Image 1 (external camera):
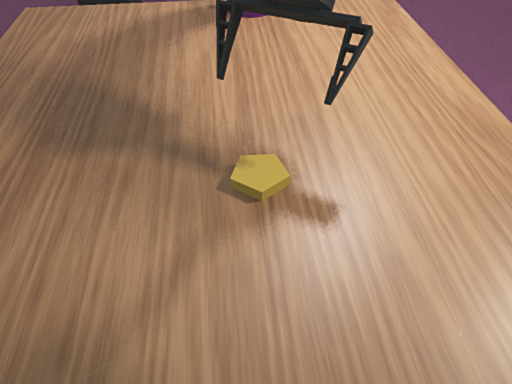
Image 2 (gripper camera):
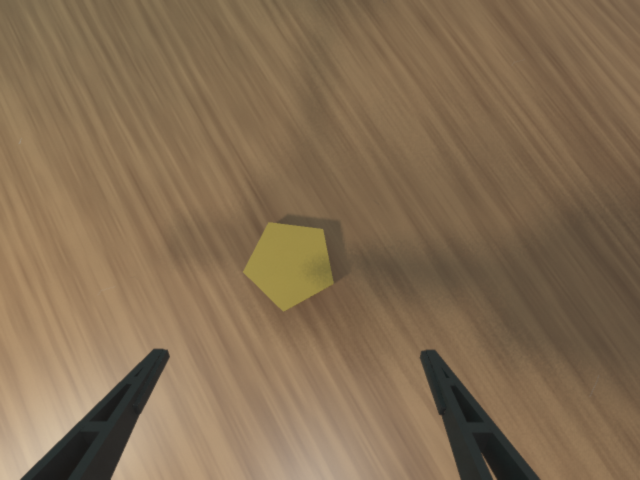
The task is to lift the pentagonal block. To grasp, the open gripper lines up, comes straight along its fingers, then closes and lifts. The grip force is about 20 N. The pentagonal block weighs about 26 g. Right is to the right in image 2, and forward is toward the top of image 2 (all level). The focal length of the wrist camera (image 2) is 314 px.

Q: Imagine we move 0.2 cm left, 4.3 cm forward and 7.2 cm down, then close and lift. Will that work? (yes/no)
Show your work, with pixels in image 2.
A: Open fingertips: [221, 268] and [380, 269]
Their height above the table: 0.4 cm
Way in: clear.
The fingers overlap it by 1.3 cm from their tips.
Width at the pads: 5.9 cm
Once gripped, the pads press on it head-on.
Weight: about 26 g
Center of mass: [291, 264]
The pads can hold that.
Answer: yes

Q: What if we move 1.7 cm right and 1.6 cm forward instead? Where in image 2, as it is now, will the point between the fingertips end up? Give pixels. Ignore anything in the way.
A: [333, 314]

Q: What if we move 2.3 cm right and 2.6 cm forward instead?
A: [346, 292]

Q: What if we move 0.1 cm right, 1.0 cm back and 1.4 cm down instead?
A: [298, 370]

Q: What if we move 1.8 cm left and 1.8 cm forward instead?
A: [254, 310]

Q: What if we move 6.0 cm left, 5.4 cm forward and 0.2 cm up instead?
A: [166, 230]

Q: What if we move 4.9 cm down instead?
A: [301, 338]

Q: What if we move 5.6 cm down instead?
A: [301, 337]

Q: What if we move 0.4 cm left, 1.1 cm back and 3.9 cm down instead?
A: [291, 361]
